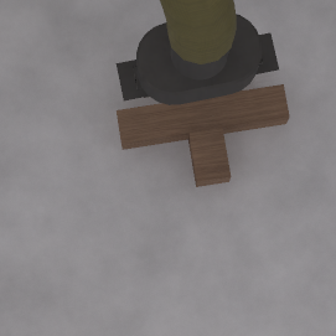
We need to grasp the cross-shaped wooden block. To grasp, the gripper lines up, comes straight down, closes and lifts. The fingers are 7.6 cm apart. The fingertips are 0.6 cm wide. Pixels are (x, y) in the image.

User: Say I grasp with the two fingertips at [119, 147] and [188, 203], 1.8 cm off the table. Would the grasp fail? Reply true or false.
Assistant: true
